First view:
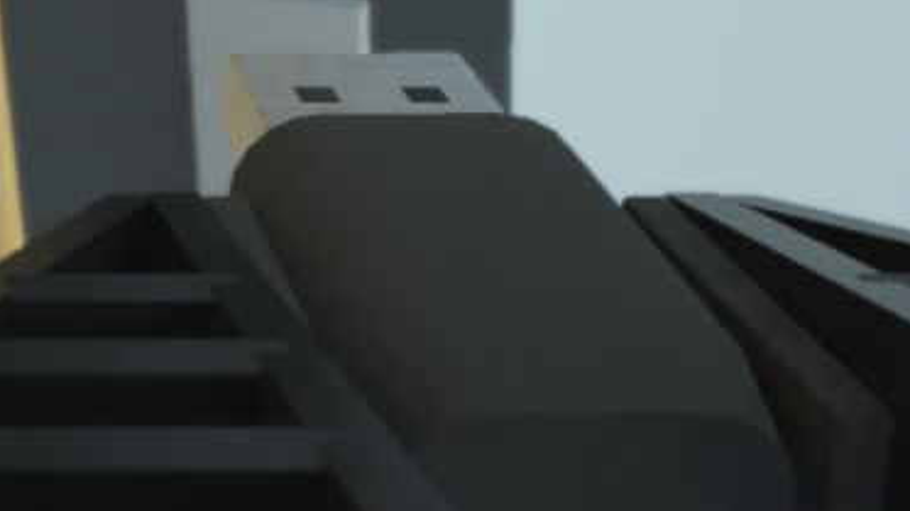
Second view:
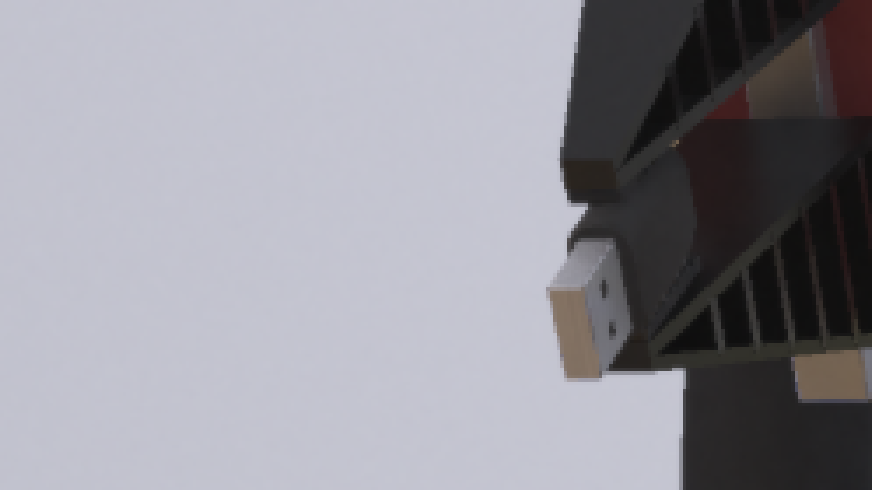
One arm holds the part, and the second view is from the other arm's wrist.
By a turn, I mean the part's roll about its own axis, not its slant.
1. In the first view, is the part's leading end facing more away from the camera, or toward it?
Away
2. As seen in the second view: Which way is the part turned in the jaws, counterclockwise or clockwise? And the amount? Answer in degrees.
0°
